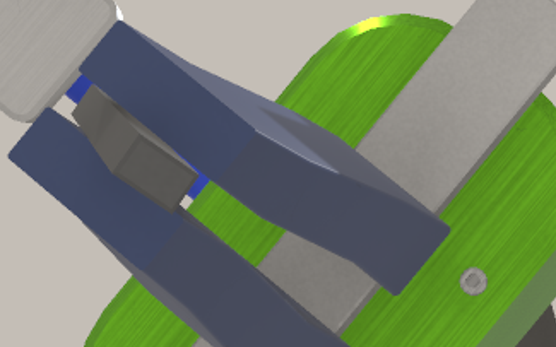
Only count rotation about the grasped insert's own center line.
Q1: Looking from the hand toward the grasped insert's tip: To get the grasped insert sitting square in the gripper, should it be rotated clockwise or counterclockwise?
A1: counterclockwise
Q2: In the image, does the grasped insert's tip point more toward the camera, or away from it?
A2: toward
